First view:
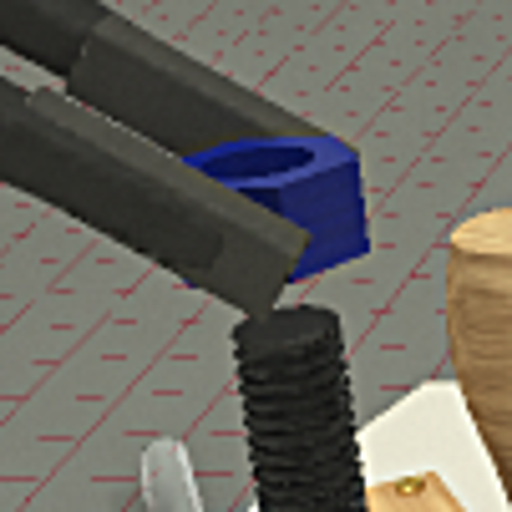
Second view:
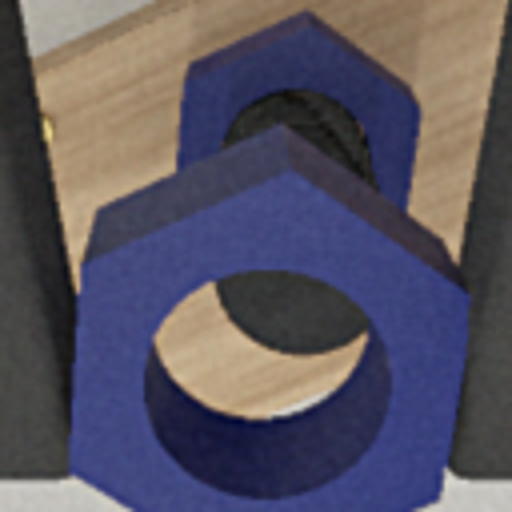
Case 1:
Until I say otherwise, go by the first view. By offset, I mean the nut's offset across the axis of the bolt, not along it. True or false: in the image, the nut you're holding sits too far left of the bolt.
True
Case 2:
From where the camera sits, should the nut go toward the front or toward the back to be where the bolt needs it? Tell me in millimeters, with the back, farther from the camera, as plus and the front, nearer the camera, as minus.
+3.5 mm
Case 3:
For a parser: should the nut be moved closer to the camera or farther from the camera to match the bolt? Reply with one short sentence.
It should be moved farther from the camera.
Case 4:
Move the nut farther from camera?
Yes
